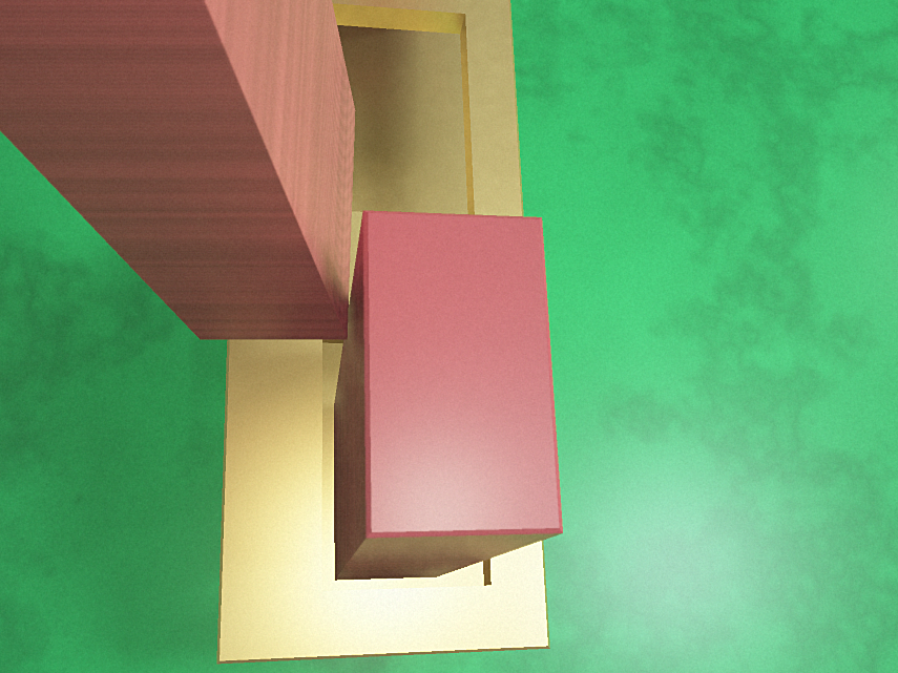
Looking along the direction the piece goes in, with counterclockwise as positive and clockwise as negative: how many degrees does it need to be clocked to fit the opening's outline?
2.2°
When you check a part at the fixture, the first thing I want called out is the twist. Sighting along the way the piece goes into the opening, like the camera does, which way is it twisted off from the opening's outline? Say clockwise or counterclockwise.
clockwise
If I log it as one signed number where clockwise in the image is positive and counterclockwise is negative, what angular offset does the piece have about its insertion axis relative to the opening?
2.2°
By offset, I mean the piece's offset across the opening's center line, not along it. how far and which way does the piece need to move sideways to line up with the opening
15 mm right
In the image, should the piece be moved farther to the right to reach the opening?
Yes
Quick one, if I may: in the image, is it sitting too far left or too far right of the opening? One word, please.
left
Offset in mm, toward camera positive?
33 mm
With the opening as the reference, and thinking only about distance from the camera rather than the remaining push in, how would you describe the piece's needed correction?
Further from the camera
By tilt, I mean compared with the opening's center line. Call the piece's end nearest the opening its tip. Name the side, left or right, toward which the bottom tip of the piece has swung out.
right
